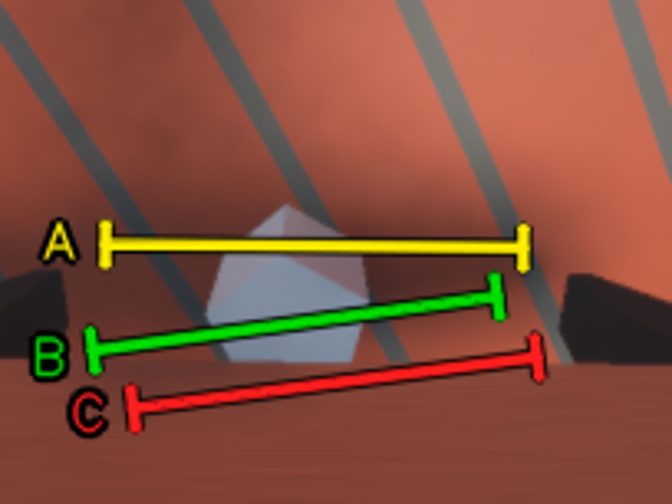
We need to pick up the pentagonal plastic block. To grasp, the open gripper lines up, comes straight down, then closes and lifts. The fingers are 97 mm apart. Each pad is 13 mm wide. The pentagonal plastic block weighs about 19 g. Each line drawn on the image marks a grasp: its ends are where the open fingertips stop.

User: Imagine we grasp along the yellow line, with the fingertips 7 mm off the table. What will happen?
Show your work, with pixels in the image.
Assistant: Open fingertips: (105, 244) and (523, 247)
Way in: clear.
The fingers overlap it by 21 mm from their tips.
Width at the pads: 33 mm
Once gripped, the pads press on it head-on.
Weight: about 19 g
Center of mass: (291, 298), 10 mm horizontally from the middle of where it's gripped
The pads can hold that.
Answer: It's held firmly, and lifts cleanly.
